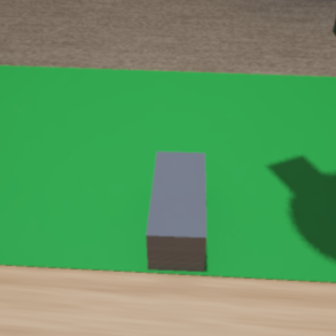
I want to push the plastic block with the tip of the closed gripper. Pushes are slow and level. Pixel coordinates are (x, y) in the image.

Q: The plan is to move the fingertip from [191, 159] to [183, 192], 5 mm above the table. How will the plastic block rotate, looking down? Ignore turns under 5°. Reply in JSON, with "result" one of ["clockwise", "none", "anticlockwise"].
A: {"result": "none"}
